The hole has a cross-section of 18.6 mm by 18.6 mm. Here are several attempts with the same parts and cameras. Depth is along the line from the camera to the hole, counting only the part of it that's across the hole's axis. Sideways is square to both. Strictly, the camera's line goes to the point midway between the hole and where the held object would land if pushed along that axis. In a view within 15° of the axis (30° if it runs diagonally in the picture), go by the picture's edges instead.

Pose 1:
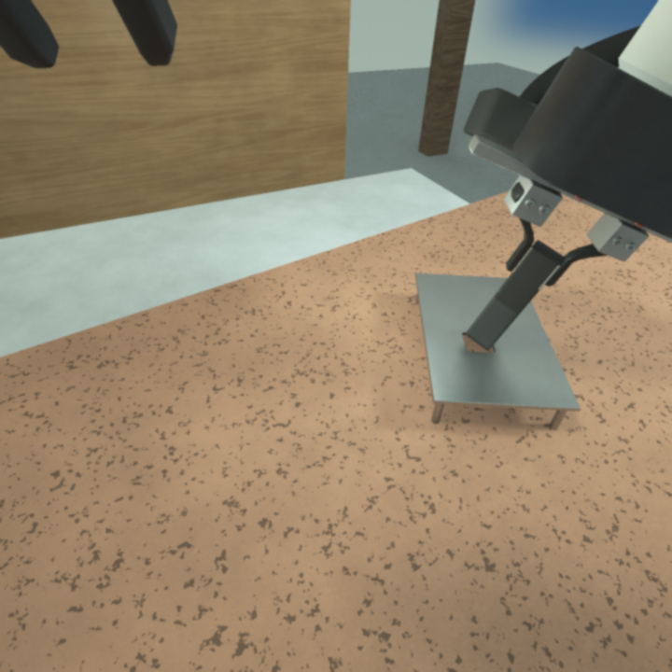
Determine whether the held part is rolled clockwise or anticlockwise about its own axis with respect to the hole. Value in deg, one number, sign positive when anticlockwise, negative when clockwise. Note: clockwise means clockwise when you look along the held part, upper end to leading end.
-31
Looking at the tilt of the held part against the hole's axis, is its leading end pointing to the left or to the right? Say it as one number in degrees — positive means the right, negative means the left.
-18
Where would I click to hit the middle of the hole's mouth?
[478, 342]

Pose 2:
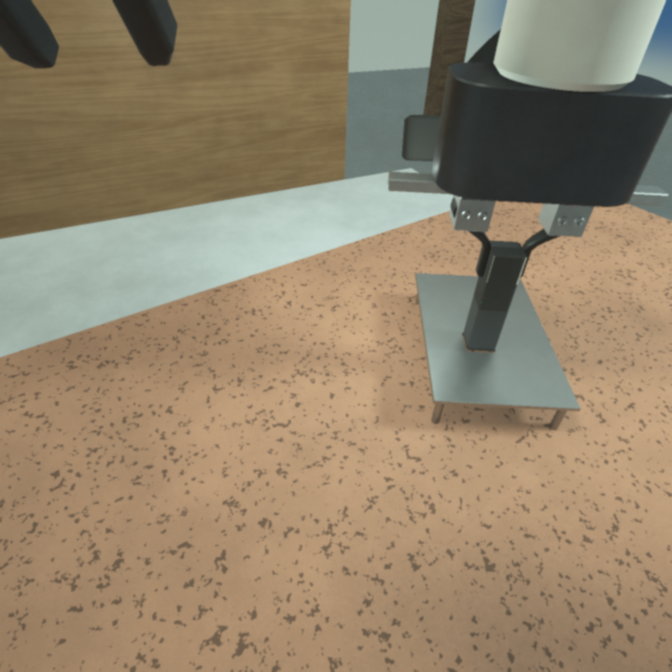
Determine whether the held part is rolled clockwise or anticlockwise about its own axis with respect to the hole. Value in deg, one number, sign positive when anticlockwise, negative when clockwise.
0
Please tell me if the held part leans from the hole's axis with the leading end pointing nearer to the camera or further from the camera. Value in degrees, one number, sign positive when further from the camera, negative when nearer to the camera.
0
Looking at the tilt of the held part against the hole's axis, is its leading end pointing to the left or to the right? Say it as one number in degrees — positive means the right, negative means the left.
0
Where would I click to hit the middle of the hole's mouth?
[478, 342]

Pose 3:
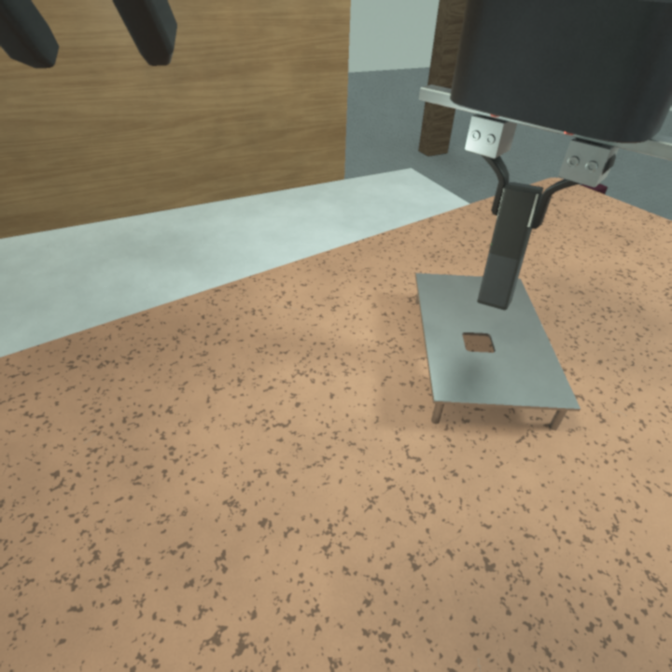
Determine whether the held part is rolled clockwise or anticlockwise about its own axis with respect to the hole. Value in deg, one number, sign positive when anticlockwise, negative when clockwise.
-28
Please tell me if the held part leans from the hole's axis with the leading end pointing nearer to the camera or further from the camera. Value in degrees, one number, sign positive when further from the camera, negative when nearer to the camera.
-8
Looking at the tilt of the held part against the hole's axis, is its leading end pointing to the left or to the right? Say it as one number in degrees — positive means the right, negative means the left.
2
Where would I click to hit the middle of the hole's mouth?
[478, 342]

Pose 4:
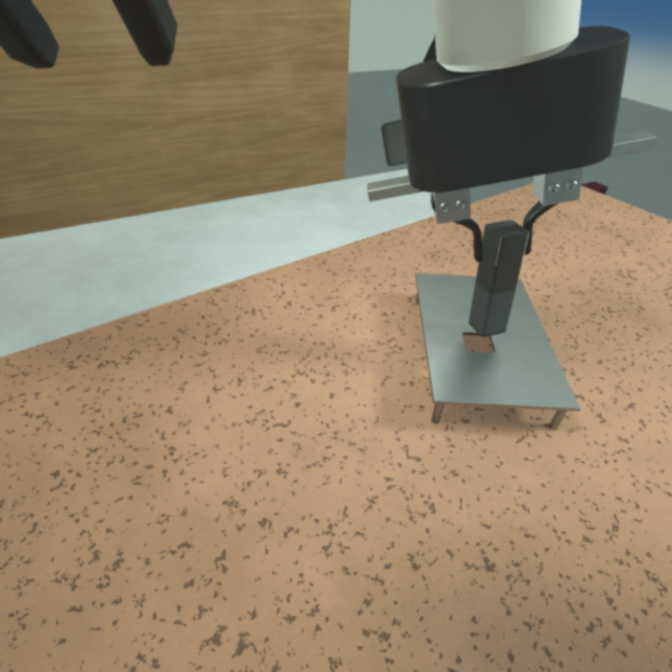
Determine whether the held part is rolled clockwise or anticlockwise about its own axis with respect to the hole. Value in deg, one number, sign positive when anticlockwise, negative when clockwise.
21
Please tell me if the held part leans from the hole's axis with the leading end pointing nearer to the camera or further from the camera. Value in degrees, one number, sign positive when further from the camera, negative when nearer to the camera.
-1
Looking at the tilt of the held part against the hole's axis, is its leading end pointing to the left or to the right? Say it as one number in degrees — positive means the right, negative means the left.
5
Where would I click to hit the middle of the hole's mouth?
[478, 342]

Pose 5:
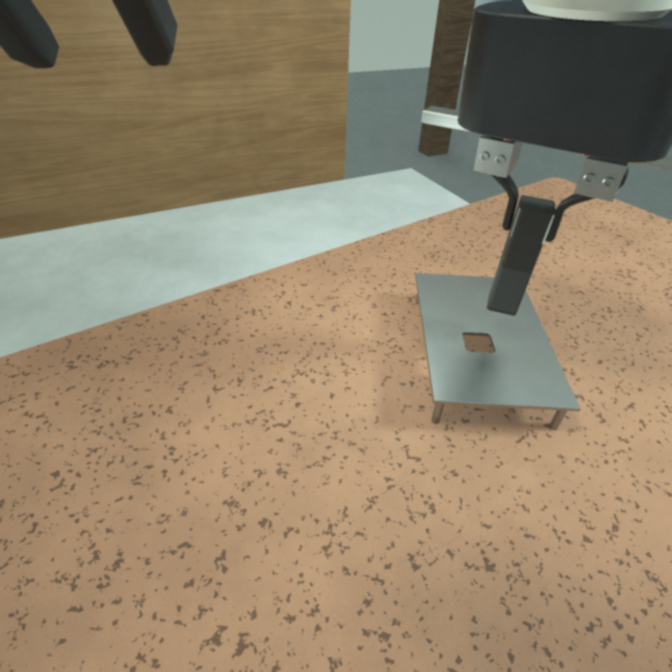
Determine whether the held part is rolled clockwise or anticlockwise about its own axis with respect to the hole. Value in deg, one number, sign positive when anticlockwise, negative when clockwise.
-16
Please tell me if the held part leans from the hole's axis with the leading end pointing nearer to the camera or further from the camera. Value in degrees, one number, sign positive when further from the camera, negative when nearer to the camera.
2
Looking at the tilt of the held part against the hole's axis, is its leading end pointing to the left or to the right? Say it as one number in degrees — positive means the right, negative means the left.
-1
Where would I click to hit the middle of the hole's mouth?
[478, 342]
